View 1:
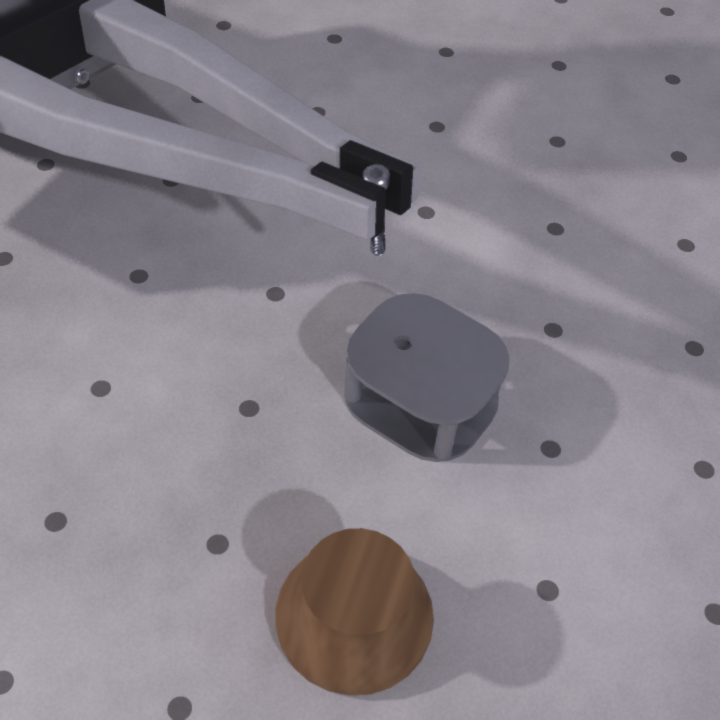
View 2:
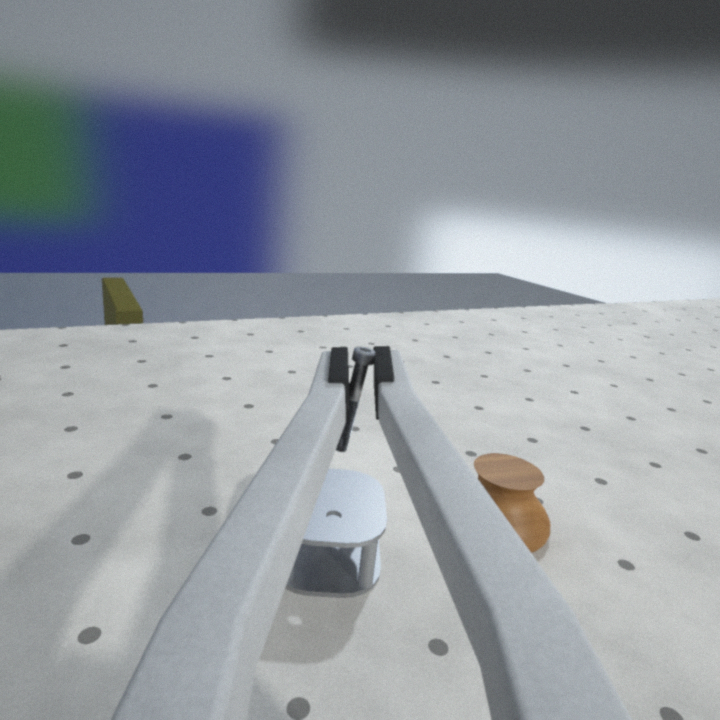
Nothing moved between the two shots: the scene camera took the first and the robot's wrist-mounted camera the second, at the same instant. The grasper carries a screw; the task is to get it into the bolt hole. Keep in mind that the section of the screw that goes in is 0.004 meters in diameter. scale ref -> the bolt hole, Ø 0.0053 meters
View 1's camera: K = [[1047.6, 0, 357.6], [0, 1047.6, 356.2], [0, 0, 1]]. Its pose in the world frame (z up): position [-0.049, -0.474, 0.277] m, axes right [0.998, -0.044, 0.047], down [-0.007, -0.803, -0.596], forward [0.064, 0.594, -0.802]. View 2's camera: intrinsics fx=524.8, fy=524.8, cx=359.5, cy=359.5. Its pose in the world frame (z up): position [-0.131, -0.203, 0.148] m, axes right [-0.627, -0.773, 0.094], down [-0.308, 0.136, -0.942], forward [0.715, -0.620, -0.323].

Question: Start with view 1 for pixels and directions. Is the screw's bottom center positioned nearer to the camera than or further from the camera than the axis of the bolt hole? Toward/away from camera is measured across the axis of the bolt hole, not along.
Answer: further
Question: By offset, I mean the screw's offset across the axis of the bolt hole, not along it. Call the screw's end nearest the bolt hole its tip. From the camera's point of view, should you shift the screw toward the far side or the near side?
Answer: The near side
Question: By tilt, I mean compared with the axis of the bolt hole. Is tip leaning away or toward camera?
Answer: away
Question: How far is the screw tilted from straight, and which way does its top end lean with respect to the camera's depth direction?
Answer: 7 degrees, top end toward the camera
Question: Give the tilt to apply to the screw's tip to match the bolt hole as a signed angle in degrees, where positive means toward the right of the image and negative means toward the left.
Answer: -4°
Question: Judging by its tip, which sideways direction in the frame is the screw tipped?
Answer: Right
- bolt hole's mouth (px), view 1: (403, 342)
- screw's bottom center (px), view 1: (377, 250)
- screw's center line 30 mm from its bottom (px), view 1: (376, 176)
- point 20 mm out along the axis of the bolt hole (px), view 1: (409, 297)
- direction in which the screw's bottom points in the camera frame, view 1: [0.03, 0.50, 0.87]
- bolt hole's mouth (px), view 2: (333, 515)
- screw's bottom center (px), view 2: (340, 449)
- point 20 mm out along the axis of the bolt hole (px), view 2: (338, 461)
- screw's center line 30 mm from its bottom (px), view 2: (364, 353)
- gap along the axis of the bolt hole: 30.7 mm
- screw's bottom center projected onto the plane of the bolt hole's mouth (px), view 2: (332, 537)
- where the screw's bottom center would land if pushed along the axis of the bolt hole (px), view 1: (371, 322)
